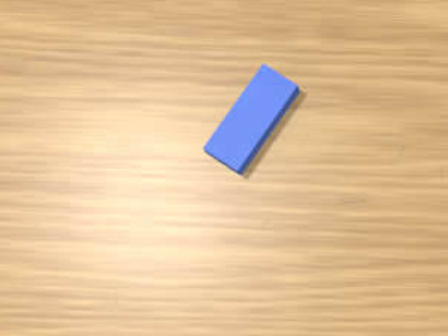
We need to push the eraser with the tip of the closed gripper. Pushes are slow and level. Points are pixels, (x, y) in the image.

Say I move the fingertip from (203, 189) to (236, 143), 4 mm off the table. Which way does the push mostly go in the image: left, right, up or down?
up

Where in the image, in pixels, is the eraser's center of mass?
(252, 119)

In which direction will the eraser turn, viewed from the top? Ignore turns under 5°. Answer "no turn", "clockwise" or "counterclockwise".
no turn
